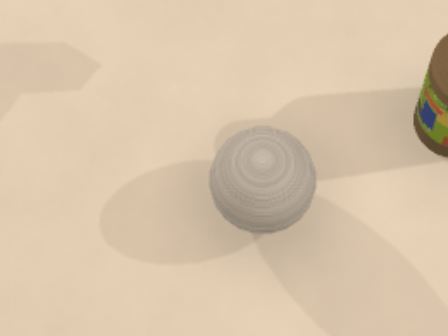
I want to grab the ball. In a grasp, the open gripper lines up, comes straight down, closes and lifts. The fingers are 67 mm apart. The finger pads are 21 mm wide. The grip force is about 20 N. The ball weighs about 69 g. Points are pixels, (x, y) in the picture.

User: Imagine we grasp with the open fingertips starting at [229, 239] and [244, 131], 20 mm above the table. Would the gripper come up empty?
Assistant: No
